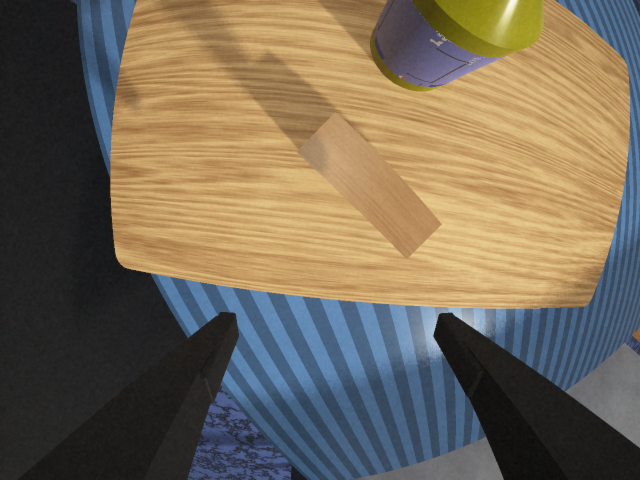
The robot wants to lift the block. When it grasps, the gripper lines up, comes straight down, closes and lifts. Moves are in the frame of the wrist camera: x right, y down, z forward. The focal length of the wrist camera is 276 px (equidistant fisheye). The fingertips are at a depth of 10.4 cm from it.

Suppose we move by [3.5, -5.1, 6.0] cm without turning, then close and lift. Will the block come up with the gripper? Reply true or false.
true

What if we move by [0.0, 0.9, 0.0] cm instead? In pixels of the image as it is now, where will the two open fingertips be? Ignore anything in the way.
[239, 344] and [433, 344]

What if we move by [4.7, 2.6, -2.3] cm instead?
[360, 414] and [538, 381]

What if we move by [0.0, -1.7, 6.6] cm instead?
[267, 266] and [395, 268]

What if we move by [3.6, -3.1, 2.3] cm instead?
[326, 245] and [480, 248]

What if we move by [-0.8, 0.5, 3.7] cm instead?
[243, 313] and [393, 315]

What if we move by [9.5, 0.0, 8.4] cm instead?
[407, 287] and [497, 284]

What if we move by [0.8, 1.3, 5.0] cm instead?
[276, 321] and [413, 320]
